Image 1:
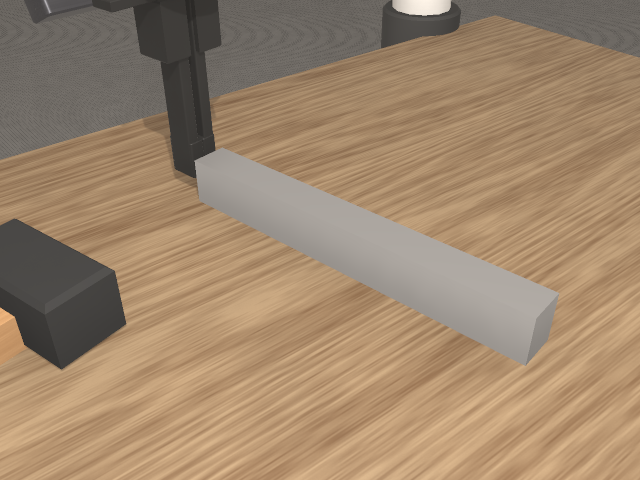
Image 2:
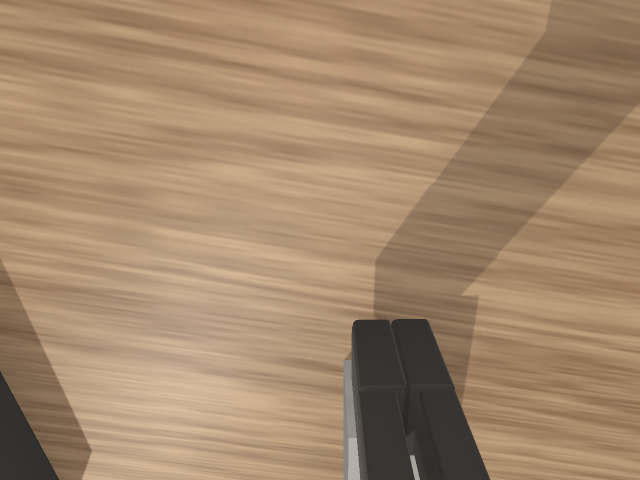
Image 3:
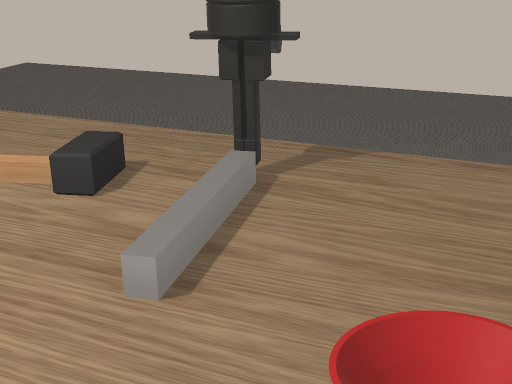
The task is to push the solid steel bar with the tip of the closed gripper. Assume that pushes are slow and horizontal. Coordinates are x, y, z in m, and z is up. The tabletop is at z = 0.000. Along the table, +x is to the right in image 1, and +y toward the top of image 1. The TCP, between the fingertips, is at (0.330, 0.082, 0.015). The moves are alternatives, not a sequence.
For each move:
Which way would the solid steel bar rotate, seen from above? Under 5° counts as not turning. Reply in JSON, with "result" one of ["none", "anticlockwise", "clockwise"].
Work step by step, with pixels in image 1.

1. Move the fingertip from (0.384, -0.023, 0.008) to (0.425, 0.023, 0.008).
Center of mass: (349, 239)
Path: (262, 263) to (330, 221)
Looking along the push, its line passes 0.030 m left of the center of mass.
Pushing on the left turns it clockwise.
Answer: {"result": "clockwise"}

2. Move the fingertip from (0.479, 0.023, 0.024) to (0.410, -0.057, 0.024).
Center of mass: (349, 239)
Path: (417, 199) to (306, 276)
Looking along the push, its line passes 0.012 m left of the center of mass.
Pushing on the left turns it clockwise.
Answer: {"result": "clockwise"}
